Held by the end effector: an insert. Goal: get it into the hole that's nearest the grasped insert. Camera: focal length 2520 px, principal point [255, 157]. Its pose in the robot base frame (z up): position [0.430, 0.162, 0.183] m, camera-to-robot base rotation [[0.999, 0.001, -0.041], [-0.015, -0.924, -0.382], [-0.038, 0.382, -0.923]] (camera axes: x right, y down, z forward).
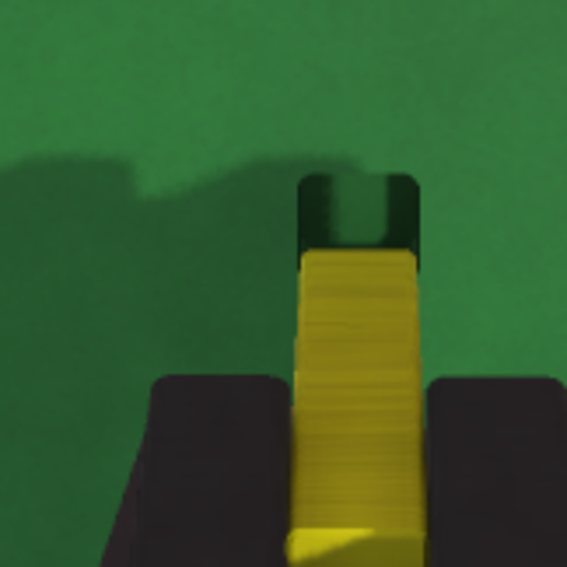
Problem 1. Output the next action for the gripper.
It's lined up and straight, so guide it straight in.
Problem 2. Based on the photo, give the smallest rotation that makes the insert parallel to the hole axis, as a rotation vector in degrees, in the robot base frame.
[0, 0, 0]
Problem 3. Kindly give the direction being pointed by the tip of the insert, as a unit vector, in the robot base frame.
[0.00, 0.00, -1.00]
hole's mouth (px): [358, 229]
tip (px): [358, 299]
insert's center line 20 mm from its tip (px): [358, 441]
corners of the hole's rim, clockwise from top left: [296, 172], [420, 173], [419, 285], [297, 284]
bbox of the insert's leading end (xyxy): [300, 247, 416, 351]
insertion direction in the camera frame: [0.04, -0.38, 0.92]
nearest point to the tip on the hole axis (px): [358, 299]
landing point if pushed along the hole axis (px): [358, 229]
